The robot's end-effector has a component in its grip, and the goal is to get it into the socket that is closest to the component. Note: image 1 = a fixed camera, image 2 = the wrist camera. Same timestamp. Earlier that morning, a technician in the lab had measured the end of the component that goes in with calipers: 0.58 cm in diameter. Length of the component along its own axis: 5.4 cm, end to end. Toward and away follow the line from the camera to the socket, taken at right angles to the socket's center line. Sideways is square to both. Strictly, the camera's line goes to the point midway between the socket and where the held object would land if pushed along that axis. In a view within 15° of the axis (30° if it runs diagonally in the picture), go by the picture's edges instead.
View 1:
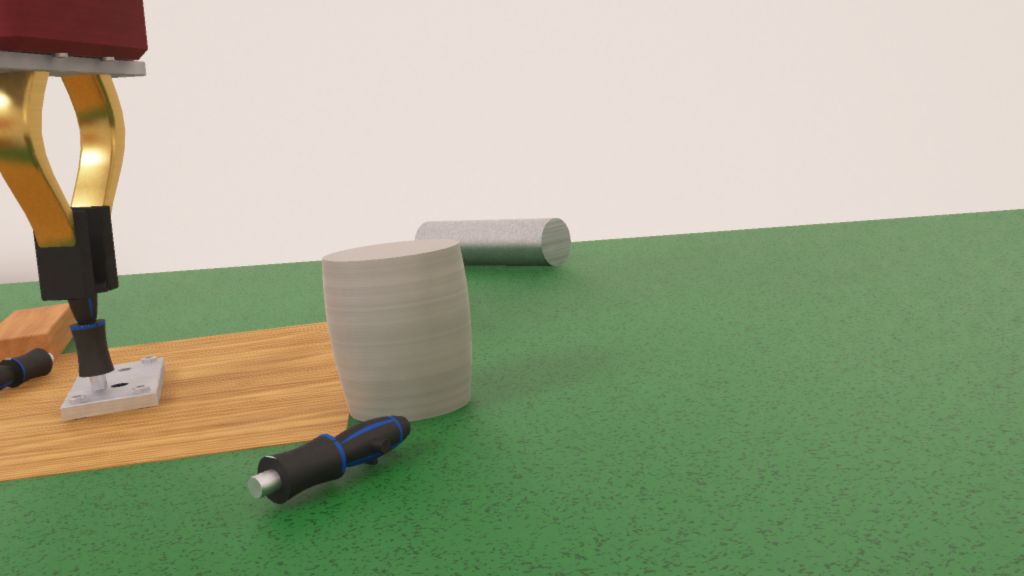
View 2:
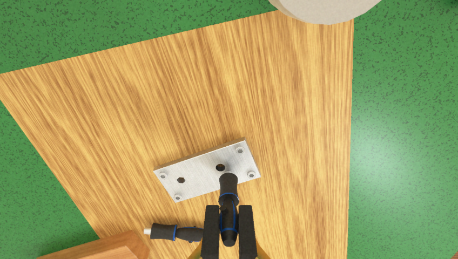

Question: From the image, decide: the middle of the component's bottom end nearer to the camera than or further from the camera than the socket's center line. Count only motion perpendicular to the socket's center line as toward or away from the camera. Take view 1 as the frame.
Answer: Nearer
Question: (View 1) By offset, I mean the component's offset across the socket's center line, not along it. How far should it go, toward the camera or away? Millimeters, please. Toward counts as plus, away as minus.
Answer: -2.4 mm
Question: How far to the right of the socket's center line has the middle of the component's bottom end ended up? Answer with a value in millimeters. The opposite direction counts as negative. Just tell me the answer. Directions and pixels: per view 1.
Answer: -7.1
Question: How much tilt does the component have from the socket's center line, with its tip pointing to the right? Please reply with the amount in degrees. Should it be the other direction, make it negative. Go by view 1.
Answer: 1
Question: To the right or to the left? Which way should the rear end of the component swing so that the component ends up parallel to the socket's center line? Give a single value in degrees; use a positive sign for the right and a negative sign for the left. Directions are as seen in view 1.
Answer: 1
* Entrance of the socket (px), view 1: [119, 385]
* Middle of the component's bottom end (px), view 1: [99, 388]
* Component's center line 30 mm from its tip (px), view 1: [84, 310]
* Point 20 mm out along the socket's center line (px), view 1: [110, 333]
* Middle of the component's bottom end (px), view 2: [228, 174]
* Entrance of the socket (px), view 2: [220, 167]
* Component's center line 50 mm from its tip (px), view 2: [229, 236]
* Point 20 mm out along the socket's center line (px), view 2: [219, 187]
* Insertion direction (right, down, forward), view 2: [0.00, -0.50, 0.87]
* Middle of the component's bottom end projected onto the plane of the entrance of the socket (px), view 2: [228, 173]
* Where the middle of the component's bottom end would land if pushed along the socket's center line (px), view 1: [100, 389]
